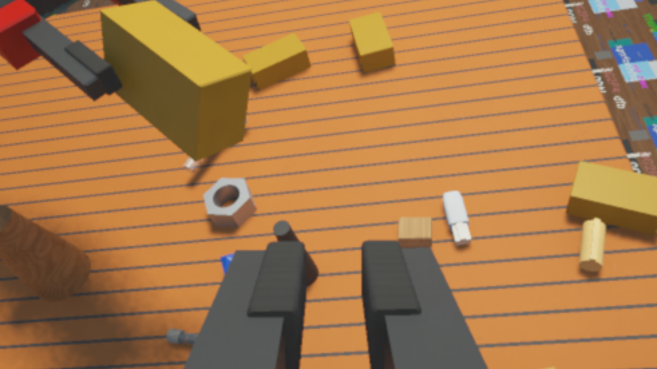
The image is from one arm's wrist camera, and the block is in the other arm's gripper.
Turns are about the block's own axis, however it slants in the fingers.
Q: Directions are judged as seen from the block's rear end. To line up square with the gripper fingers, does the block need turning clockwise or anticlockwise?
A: clockwise

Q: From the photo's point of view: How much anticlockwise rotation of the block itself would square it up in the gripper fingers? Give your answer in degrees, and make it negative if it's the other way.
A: 21
